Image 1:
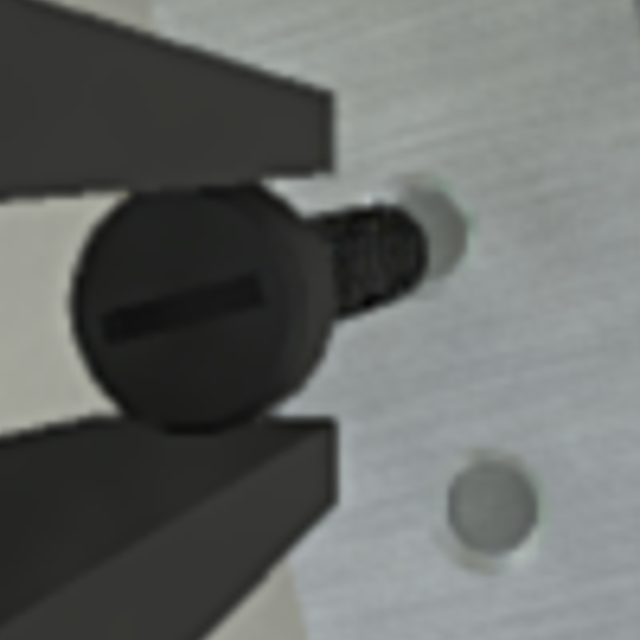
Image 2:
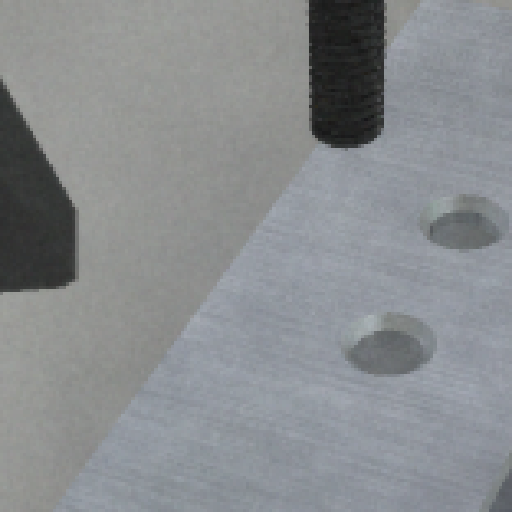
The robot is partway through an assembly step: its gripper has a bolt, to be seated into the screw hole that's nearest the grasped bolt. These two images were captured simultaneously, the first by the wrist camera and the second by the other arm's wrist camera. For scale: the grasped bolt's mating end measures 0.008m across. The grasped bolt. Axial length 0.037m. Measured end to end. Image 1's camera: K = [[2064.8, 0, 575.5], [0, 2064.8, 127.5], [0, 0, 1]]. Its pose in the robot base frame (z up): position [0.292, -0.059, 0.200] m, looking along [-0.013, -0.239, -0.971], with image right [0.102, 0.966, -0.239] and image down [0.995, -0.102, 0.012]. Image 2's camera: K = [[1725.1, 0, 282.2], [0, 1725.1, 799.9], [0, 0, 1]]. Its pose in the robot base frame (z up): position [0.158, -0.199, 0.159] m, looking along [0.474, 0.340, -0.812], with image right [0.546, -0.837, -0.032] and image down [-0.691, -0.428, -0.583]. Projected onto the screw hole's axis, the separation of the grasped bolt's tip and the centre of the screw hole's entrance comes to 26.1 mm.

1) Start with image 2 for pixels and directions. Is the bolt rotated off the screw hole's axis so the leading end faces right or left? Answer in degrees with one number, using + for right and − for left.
0
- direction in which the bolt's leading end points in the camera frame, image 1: [0.23, -0.03, 0.97]
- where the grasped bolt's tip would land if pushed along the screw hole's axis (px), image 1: [480, 232]
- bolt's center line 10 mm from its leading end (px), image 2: [346, 39]
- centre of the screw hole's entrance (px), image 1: [417, 236]
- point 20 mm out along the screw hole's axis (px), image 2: [391, 196]
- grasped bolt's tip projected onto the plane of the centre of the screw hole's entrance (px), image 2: [347, 326]

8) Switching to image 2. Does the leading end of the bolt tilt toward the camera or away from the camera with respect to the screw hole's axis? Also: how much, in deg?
1 deg toward
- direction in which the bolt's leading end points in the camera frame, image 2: [0.03, 0.60, 0.80]
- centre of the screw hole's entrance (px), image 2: [388, 343]
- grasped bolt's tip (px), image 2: [346, 129]

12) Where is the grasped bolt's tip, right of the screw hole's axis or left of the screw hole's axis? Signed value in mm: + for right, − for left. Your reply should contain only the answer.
-4.9

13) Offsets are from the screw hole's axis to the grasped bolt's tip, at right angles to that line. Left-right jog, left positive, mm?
-4.9 mm

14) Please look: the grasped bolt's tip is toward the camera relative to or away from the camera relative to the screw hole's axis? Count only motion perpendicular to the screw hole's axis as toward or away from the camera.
away

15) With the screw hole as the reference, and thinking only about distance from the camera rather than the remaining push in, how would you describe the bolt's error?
Further from the camera than the target
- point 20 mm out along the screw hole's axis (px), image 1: [338, 251]
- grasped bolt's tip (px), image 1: [382, 252]
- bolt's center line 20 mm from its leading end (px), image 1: [286, 279]
